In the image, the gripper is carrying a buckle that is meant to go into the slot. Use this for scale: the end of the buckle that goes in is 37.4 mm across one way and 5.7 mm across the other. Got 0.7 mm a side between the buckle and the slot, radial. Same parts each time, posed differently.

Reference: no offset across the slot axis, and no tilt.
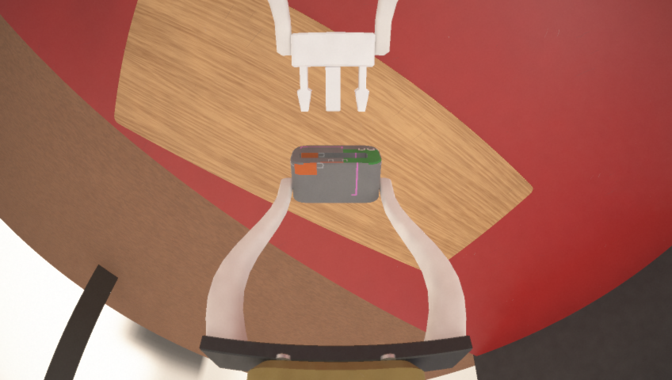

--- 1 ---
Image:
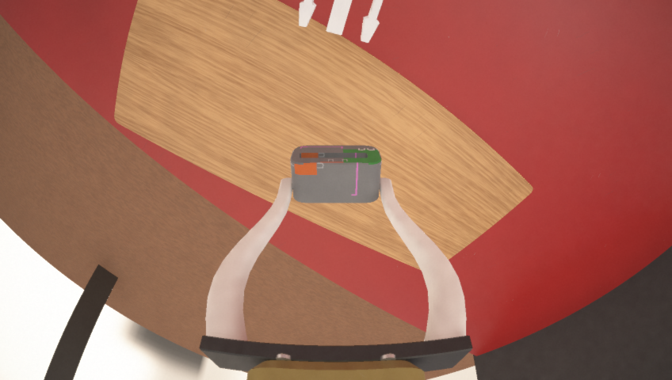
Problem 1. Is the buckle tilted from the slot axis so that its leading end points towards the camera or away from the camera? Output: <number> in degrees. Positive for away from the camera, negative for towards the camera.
17
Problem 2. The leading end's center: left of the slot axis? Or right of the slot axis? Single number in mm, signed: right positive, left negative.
0.6
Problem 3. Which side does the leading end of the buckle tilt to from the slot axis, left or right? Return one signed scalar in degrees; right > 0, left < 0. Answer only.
-14
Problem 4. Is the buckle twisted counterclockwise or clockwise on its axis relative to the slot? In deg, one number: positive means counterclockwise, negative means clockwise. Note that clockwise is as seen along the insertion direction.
-1

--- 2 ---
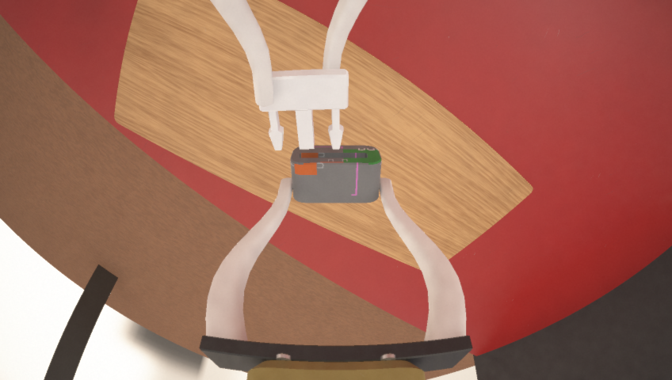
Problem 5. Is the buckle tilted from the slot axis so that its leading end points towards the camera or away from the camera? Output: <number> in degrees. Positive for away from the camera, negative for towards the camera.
15
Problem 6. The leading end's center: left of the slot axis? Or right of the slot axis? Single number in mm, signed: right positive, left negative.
-14.0
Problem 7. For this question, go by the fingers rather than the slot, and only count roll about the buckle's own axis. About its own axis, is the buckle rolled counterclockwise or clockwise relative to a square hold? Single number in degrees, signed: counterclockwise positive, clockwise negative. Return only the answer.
-31
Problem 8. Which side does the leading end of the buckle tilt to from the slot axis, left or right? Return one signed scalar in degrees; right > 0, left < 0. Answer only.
1
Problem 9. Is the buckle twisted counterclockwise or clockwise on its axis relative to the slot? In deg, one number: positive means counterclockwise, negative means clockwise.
0

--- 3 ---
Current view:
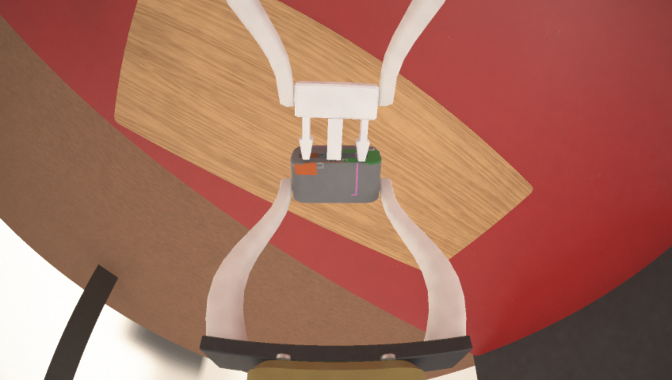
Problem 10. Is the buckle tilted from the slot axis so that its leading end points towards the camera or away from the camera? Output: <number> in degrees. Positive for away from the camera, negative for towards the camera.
1
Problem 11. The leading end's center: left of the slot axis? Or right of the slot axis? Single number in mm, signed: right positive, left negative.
0.3
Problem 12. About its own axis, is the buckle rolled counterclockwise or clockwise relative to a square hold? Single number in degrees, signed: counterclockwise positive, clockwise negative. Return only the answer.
0
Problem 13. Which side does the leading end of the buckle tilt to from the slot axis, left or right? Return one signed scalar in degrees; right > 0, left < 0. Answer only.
-2
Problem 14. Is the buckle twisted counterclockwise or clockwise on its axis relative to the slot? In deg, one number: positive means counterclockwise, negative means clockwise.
0

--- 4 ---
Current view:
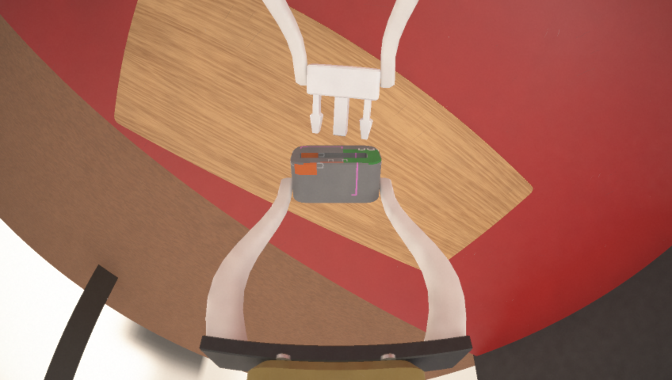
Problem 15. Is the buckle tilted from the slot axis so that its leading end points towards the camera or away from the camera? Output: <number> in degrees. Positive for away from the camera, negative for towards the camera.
0
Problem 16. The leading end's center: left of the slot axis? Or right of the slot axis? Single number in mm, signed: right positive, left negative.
3.9
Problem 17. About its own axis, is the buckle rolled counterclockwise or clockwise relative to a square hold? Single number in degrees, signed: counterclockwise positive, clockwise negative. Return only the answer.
0
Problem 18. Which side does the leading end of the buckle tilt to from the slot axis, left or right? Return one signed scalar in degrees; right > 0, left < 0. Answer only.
-3
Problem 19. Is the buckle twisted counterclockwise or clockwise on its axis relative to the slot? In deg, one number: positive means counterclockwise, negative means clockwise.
-13

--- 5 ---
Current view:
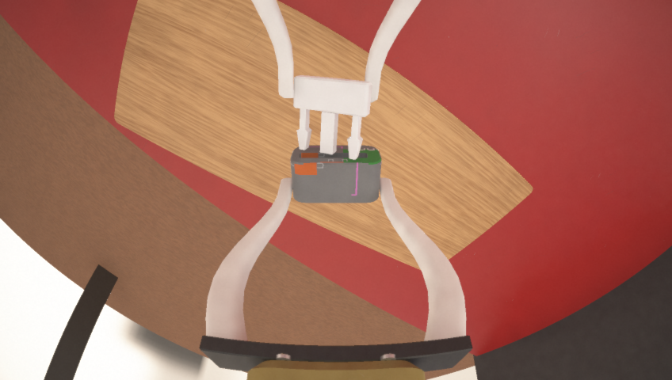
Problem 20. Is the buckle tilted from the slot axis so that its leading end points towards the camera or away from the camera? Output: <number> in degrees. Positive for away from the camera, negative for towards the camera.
-2
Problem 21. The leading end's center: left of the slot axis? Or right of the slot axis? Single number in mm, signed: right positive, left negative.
-3.0
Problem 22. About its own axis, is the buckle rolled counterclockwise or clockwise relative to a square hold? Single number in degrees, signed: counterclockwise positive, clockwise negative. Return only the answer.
-21
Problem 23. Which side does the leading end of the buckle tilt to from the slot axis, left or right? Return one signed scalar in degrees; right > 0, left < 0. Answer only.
-3
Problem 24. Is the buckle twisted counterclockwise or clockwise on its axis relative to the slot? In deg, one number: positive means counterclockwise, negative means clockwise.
-21

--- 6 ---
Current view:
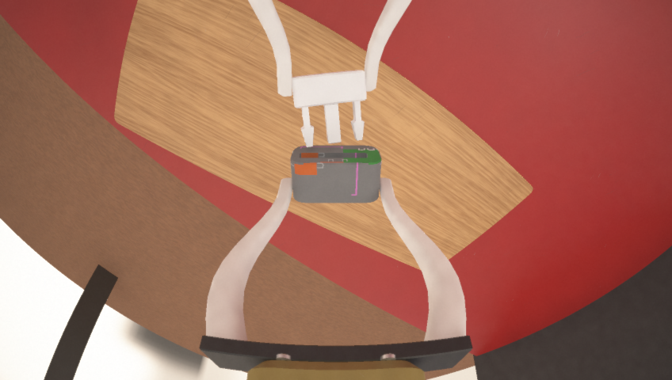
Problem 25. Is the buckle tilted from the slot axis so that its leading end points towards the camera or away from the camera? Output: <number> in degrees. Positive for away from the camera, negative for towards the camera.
-3
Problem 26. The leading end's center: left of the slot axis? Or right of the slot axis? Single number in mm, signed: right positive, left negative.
0.5
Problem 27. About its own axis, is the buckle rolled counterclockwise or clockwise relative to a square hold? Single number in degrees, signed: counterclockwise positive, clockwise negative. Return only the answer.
-7
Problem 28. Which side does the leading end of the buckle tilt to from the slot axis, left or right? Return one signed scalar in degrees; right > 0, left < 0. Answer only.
5
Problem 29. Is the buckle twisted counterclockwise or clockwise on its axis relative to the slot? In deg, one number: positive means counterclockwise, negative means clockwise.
9

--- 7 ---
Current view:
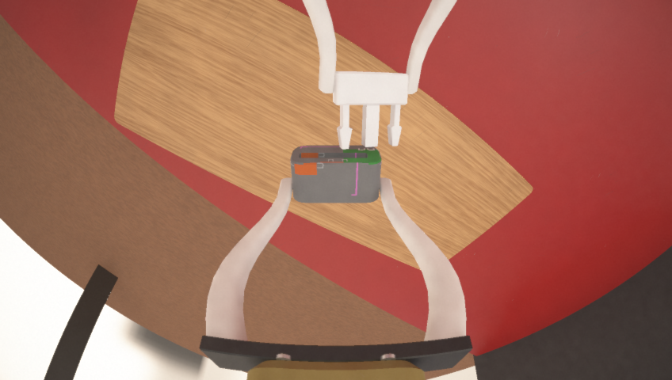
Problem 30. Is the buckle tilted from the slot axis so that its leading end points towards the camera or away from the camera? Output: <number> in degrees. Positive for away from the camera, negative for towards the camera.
-6
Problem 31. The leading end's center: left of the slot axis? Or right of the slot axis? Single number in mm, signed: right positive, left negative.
20.2
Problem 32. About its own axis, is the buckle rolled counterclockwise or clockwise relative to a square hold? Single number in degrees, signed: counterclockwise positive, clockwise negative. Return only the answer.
0
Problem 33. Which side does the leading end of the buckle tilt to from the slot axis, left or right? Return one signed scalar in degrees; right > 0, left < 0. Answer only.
0
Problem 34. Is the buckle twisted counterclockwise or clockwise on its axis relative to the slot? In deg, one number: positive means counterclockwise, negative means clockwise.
16
